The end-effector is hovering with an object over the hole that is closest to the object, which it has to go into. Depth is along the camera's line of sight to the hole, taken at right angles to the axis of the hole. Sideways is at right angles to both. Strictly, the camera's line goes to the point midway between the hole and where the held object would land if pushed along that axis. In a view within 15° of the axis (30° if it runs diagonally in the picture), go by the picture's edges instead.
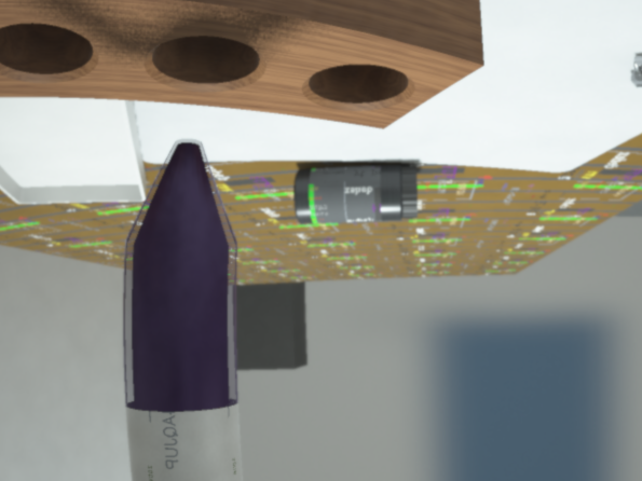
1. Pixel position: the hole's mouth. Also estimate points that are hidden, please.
(204, 66)
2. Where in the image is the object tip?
(188, 142)
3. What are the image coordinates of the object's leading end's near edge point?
(188, 138)
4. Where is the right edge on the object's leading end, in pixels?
(202, 143)
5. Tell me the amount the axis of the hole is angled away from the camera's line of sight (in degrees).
63
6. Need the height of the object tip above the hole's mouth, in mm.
23.9
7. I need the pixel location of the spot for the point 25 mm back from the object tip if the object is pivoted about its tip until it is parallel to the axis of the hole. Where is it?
(183, 241)
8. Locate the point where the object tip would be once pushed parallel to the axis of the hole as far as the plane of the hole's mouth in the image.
(197, 58)
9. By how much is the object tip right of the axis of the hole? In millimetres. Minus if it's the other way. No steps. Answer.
-2.3
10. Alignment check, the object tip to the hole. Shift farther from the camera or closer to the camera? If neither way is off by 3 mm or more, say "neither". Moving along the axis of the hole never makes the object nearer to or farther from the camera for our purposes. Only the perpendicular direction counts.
farther
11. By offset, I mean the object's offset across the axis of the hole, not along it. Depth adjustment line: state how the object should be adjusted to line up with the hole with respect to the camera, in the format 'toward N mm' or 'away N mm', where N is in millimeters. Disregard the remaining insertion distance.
away 4.4 mm
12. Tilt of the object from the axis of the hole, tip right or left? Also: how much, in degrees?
1° right
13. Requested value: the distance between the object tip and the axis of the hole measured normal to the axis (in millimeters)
5.0
